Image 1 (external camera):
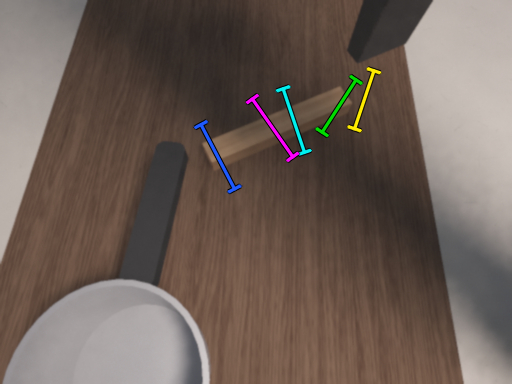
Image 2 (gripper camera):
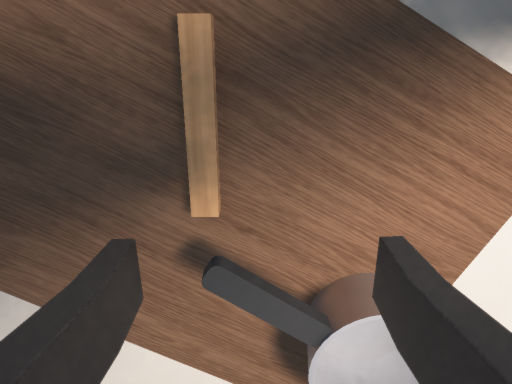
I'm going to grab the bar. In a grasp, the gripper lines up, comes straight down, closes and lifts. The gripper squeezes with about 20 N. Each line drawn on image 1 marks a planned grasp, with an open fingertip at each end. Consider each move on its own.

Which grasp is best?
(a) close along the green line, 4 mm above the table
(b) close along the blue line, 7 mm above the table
(b)

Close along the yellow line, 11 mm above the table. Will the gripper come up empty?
Yes.
